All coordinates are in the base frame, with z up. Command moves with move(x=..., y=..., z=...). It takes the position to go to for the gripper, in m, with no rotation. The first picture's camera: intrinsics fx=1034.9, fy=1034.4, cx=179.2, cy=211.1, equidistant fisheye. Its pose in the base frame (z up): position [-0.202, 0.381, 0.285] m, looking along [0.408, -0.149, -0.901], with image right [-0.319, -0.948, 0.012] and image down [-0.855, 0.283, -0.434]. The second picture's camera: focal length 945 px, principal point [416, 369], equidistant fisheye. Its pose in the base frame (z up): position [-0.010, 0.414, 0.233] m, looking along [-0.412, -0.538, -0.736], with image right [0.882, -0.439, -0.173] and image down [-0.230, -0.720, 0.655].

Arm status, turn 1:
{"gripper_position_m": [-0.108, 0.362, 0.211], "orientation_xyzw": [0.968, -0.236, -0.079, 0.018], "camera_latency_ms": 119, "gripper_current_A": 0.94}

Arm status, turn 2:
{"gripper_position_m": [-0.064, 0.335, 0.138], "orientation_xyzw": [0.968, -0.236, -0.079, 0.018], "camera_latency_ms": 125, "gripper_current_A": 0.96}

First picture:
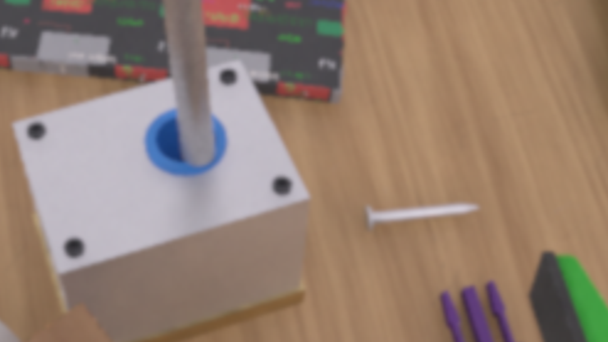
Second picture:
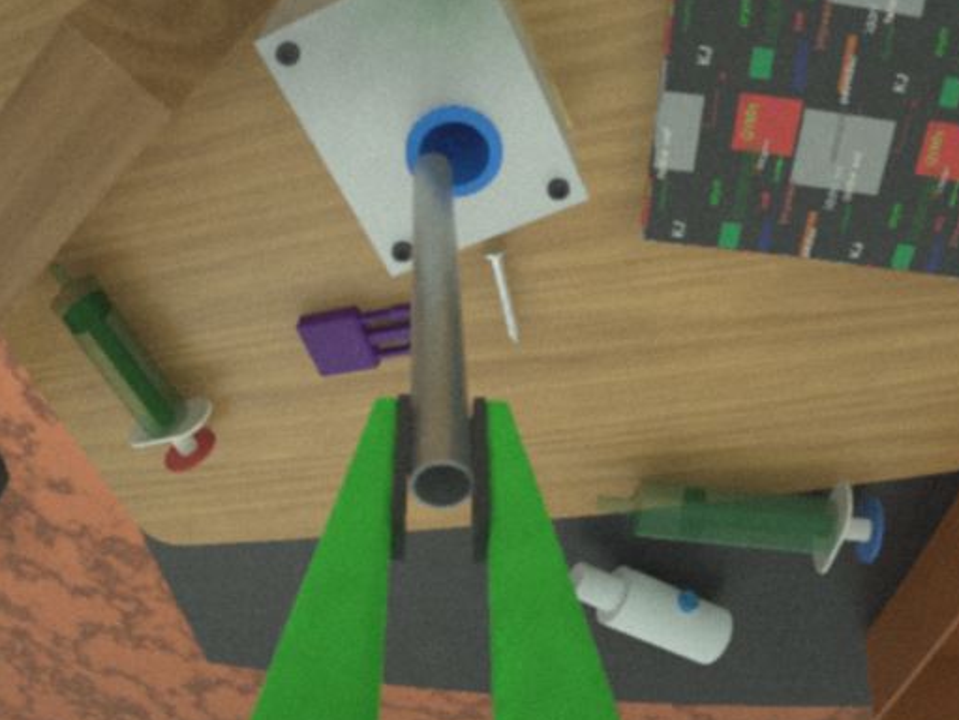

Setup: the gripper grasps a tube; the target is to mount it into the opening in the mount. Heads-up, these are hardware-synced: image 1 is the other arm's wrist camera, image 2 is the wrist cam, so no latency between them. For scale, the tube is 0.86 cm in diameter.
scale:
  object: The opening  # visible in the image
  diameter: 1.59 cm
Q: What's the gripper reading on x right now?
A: -0.064 m
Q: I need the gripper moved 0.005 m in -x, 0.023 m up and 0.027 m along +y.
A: move(x=-0.069, y=0.362, z=0.161)
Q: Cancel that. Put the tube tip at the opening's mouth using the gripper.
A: move(x=-0.058, y=0.336, z=0.137)
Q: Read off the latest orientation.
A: [0.968, -0.236, -0.079, 0.018]
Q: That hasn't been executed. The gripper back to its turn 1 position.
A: move(x=-0.108, y=0.362, z=0.211)
